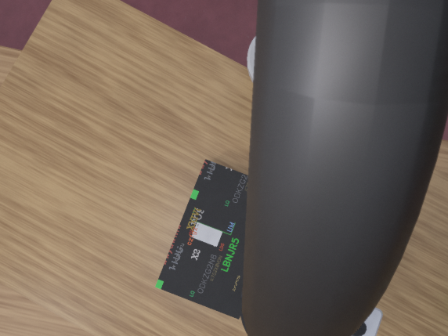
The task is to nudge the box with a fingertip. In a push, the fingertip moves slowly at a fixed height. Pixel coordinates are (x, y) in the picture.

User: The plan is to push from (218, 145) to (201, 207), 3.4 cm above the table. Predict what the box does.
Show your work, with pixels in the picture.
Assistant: In the picture, it goes mostly down.
The center of mass is at (222, 238).
The push's line passes left of the center of mass.
Pushing down, left of the center of mass, turns it counterclockwise.
Answer: It slides, and turns counterclockwise by about 15° (seen from above).
